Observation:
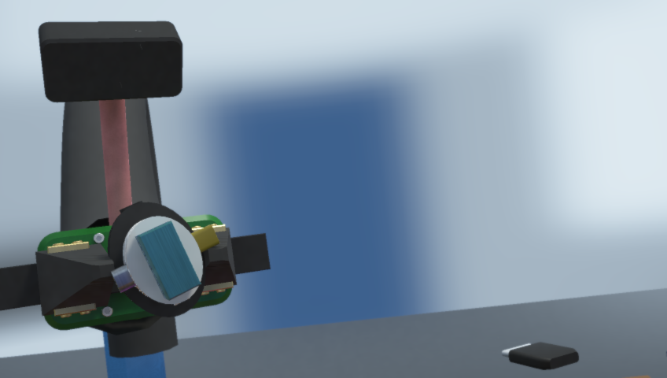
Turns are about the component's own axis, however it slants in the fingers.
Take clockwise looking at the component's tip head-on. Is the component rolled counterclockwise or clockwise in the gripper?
counterclockwise
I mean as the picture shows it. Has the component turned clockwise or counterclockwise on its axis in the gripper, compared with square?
counterclockwise
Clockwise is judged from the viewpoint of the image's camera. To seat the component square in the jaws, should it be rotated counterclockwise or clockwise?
clockwise
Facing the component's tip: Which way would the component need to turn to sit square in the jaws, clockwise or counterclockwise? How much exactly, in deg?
clockwise, 18.2 degrees
